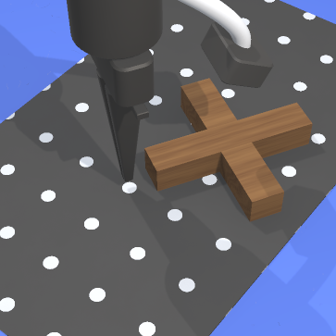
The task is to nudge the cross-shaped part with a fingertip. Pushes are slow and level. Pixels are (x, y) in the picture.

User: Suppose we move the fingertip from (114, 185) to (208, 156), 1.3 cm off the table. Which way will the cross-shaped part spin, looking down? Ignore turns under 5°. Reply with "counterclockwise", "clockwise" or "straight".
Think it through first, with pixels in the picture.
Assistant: In the picture, it goes mostly right.
The center of mass is at (228, 145).
The push's line passes through the center of mass.
Pushing right, through the center of mass, slides it with almost no turn.
Answer: straight
